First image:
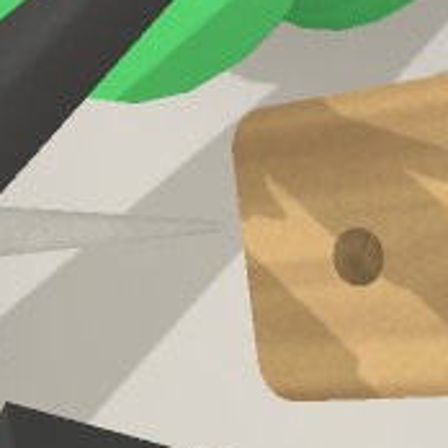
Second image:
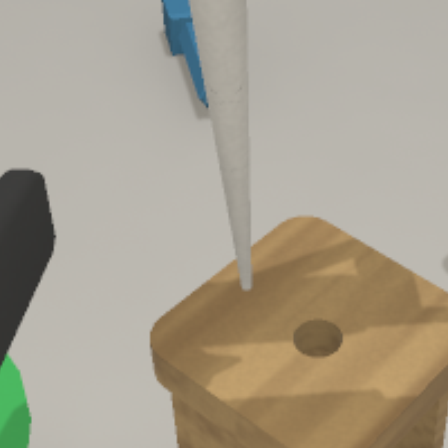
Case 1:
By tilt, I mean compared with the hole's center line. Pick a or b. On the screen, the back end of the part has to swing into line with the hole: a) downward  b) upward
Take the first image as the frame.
a
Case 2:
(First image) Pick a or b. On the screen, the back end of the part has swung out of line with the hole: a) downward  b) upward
b
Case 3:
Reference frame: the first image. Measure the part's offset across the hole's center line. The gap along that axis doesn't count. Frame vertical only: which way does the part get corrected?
Toward the bottom
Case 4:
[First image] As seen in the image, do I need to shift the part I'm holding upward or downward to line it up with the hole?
downward
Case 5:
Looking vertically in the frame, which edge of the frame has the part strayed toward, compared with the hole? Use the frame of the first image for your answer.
The top edge
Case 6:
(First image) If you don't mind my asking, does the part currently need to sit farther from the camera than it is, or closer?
closer
